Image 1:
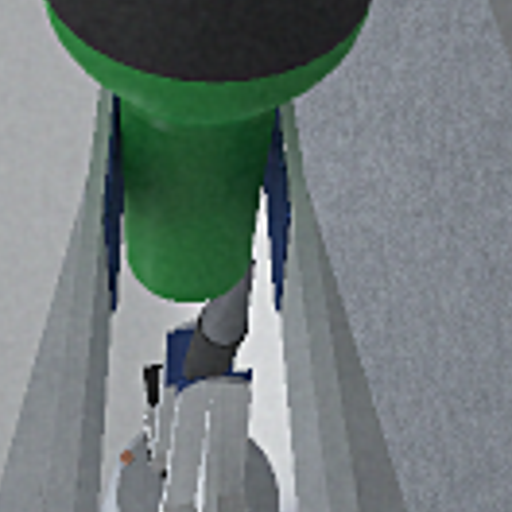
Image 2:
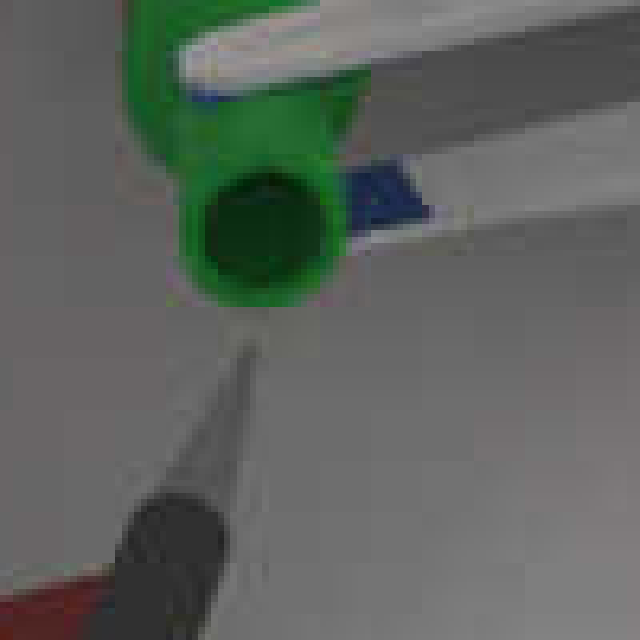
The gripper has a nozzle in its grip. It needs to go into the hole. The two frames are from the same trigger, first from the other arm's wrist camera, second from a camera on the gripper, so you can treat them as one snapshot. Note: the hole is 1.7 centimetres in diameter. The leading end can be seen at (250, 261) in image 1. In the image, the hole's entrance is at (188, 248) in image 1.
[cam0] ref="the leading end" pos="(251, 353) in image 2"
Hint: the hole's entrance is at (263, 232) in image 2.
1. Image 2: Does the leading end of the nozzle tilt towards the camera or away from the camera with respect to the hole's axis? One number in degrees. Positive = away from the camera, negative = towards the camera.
2.3
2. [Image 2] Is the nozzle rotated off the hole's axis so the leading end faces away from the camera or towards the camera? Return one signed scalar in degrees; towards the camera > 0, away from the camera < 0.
-2.3
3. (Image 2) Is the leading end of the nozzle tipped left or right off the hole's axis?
right
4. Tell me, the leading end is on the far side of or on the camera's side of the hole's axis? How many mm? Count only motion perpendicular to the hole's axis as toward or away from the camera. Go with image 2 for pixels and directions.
12.3 mm to the far side
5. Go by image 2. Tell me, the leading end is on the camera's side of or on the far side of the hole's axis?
far side
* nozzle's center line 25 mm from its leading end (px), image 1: (234, 297)
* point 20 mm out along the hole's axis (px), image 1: (185, 300)
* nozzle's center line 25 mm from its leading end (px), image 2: (215, 444)
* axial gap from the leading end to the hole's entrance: 9.9 mm
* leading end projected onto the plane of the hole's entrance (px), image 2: (248, 319)
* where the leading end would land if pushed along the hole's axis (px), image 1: (254, 233)
